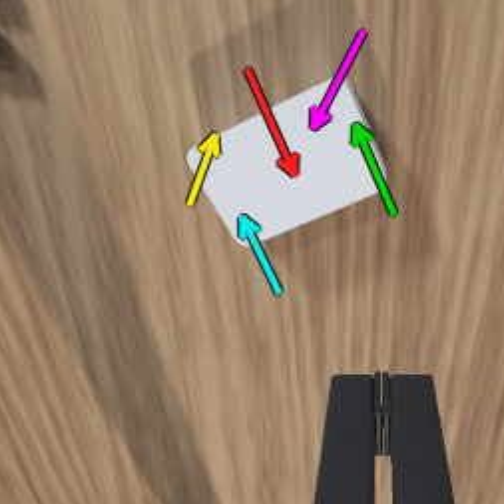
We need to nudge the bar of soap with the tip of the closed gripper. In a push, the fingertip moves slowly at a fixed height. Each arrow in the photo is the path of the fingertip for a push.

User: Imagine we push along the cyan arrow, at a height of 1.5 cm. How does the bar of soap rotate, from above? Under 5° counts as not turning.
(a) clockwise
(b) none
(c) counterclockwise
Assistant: a
